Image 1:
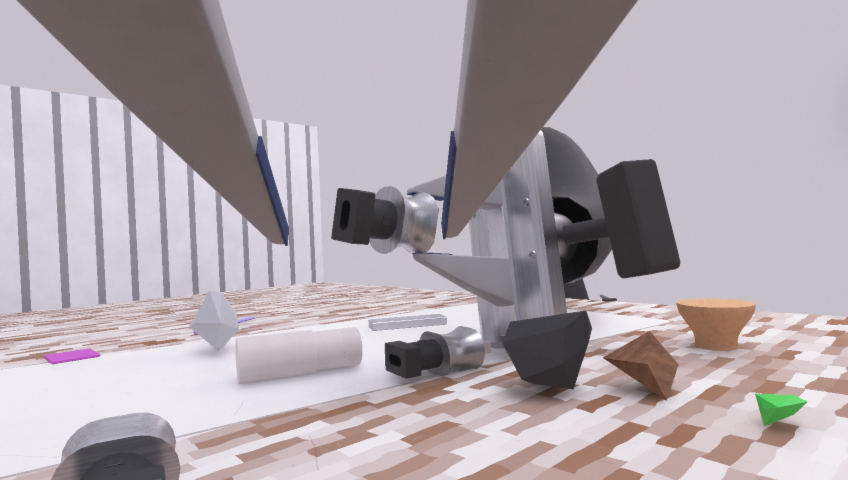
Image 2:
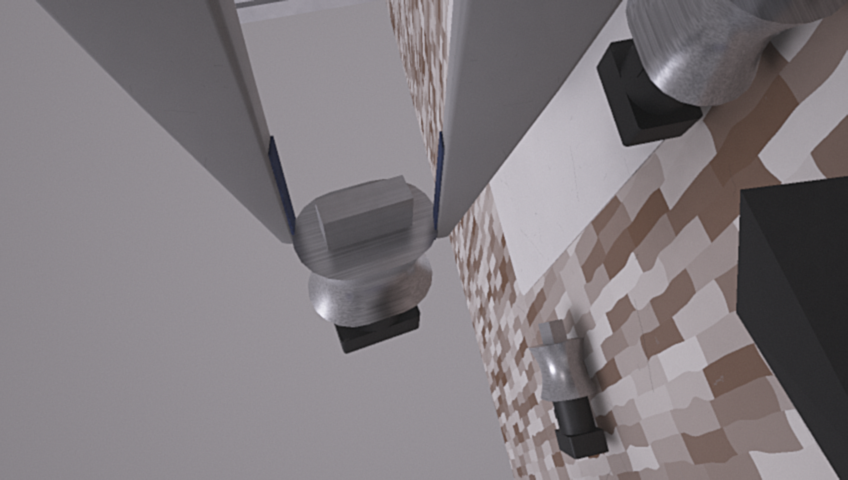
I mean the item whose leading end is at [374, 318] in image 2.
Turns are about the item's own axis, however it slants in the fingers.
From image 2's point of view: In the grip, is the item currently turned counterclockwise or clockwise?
counterclockwise

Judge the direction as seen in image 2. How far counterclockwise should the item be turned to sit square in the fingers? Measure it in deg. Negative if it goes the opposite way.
-18

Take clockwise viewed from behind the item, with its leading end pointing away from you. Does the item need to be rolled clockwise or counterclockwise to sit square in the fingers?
clockwise
